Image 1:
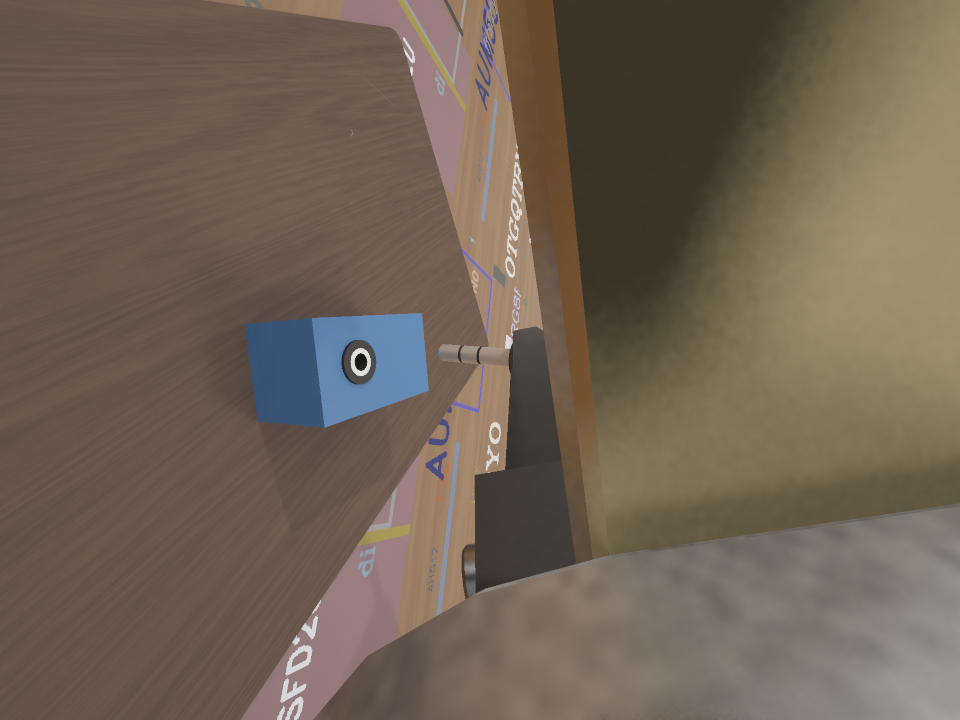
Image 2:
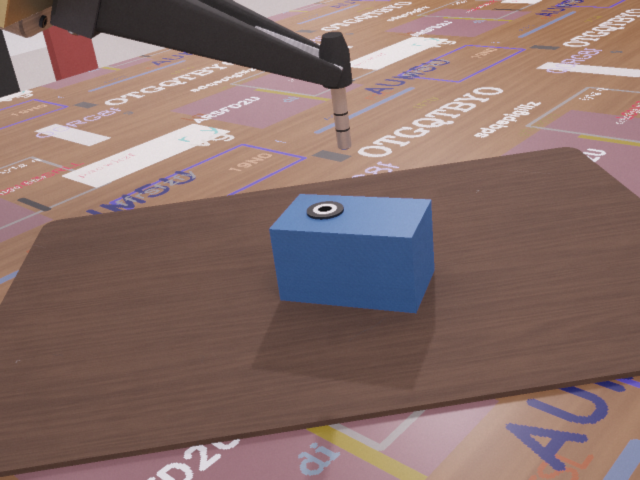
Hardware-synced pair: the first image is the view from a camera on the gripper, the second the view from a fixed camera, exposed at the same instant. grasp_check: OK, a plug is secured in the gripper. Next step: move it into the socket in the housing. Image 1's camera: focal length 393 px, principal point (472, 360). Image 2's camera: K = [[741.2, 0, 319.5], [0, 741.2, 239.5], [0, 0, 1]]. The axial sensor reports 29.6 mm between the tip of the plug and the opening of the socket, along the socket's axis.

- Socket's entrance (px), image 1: (360, 362)
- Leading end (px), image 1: (441, 352)
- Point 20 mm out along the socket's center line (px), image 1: (401, 361)
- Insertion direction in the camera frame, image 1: [-0.88, 0.01, 0.47]
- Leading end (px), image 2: (344, 147)
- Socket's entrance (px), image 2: (325, 208)
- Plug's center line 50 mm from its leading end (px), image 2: (332, 36)
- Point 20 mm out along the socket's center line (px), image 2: (320, 168)
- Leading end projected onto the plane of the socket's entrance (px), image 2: (350, 208)
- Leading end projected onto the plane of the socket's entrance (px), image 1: (381, 353)
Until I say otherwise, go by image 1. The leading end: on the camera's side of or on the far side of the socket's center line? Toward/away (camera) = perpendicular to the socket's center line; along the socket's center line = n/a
Far side
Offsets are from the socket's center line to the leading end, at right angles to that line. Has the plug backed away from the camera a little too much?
Yes
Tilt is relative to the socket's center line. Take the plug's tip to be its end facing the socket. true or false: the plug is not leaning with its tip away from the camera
true
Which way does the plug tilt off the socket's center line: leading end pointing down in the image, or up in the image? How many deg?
Up, 5.2°
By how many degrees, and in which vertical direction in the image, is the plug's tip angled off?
5.2° up
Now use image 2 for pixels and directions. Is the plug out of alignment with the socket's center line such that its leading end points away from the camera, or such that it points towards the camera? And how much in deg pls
Away, 5.5°
